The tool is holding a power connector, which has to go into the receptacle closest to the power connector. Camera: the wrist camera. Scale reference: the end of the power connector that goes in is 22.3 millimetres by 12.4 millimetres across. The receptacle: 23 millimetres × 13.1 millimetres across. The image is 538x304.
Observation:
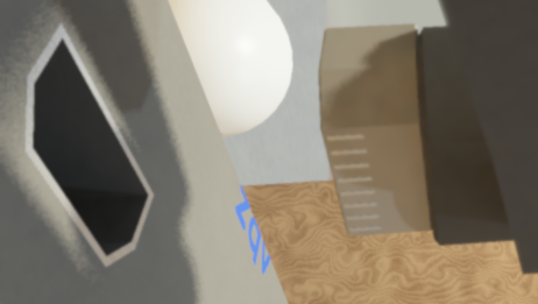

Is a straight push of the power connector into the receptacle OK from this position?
Yes. It's lined up and straight, so push it straight in.
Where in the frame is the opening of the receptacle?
(92, 163)
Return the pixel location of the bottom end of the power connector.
(338, 147)
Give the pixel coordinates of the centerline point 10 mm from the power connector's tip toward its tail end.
(429, 142)
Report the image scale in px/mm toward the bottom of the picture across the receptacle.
9.3
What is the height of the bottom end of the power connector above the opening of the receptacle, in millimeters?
26 mm
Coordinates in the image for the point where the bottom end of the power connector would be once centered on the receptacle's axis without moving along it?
(338, 148)
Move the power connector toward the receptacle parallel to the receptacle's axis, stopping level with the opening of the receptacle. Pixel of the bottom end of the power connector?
(92, 163)
